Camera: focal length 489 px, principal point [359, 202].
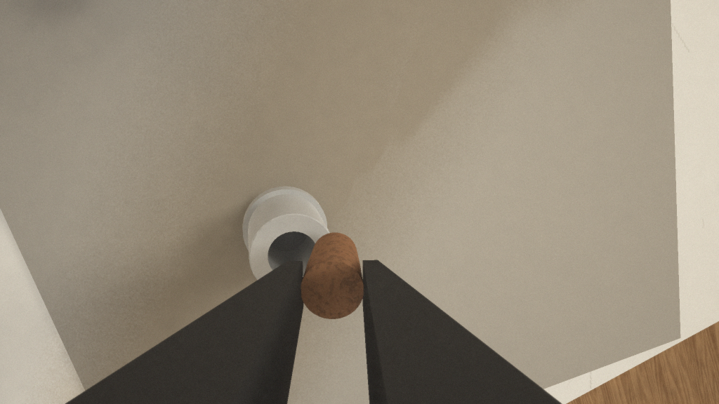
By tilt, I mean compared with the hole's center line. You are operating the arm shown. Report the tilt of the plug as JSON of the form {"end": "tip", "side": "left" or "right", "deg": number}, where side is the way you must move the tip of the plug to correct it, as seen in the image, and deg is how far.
{"end": "tip", "side": "left", "deg": 11}
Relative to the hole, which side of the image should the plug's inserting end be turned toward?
Left
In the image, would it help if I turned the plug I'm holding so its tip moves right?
No
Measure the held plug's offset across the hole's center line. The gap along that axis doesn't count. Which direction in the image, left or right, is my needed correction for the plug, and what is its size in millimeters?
Left, 13.3 mm
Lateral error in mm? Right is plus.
13.3 mm
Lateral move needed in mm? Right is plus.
-13.3 mm
